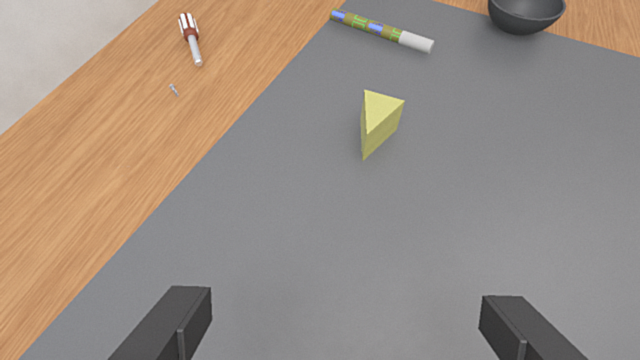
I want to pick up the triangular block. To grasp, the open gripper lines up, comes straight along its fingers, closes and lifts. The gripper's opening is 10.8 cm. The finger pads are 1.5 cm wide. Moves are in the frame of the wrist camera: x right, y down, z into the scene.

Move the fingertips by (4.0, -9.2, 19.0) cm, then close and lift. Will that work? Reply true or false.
true
